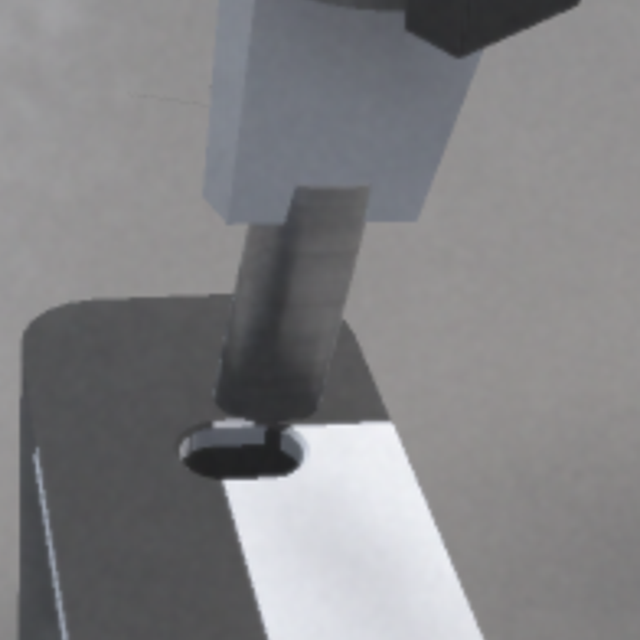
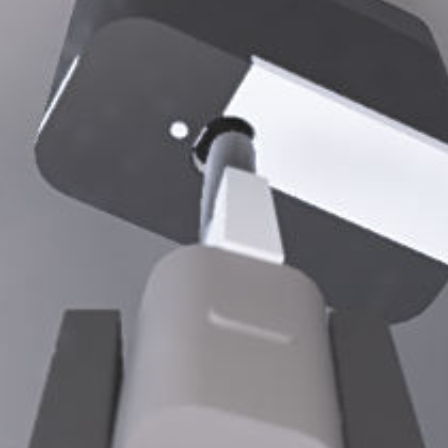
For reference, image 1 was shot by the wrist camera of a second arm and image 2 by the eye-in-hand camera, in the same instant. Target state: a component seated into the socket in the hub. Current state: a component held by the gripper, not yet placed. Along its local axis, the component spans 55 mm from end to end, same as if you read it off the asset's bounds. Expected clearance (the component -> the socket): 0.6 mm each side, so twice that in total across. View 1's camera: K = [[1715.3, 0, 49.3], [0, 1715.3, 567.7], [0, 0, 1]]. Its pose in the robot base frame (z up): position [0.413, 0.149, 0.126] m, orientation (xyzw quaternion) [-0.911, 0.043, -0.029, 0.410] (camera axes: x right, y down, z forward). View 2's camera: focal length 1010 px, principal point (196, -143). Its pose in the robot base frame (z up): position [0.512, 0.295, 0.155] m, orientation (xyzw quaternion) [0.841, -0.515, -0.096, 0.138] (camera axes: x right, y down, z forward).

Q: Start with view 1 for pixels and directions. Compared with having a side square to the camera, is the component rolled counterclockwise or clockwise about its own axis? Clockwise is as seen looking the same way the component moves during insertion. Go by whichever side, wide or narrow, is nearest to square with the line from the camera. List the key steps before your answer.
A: Across its tip, its midline runs from (217, 405) to (312, 400)
Square to the camera, that would run from (213, 391) to (316, 414)
So it's rolled about 30° counterclockwise
Answer: counterclockwise
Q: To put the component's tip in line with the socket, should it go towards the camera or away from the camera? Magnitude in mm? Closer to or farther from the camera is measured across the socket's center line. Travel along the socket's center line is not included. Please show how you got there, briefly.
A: View 1: tip at (265, 402), socket at (242, 449)
View 2: tip at (229, 161), socket at (225, 149)
Let g be the gap along the axis, d the offset away from view 1's camera, and s the offset to the right in view 1
s ≈ 1.3 mm
In view 1 it looks 3.8 mm out along the axis: 0.8 g + 0.6 d = 3.8
In view 2 it looks 1.6 mm out along the axis: 0.58 g - 0.56 d - 0.59 s = 1.6
Solving: g = 4.5 mm, d = 0.4 mm
Answer: 0.4 mm towards
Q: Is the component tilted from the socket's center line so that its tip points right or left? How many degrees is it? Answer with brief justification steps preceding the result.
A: Tip at (265, 402)
20 mm back along its center line: (320, 164)
If it were straight, that would be at (293, 174)
The difference has a component of 26.1 px right
At about 14.03 px/mm, that's 26.1 / 14.03 = 1.9 mm
Its rear end leans asin(1.9 / 20) = 5° that way, so its tip points left
Answer: 5° left
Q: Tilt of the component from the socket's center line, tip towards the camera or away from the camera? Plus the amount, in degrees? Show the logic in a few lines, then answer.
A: If it were straight, the component would be seen about 55° from end-on
It's seen about 61° from end-on
Its rear end leans 61 - 55 = 6° away from the camera, so its tip points towards the camera
Answer: 6° towards
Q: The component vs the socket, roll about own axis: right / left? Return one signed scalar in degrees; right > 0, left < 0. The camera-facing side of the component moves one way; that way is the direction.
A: 12
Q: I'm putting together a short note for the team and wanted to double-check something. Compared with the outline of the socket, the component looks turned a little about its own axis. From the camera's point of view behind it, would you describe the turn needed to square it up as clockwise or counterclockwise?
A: Clockwise
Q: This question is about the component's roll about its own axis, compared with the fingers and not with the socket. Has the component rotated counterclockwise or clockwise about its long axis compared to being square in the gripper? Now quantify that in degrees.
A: 16° clockwise
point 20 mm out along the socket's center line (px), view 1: (268, 231)
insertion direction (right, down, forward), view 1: [-0.02, 0.75, 0.66]
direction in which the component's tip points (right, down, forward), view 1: [-0.13, 0.81, 0.58]
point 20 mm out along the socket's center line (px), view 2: (226, 255)
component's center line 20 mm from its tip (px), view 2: (227, 251)
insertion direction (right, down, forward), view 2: [0.02, -0.33, 0.94]
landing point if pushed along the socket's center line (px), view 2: (229, 140)
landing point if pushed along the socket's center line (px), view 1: (259, 447)
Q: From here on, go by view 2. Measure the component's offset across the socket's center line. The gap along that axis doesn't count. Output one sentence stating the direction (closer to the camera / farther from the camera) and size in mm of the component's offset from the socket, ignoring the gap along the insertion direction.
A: The component is 1.3 mm closer to the camera.
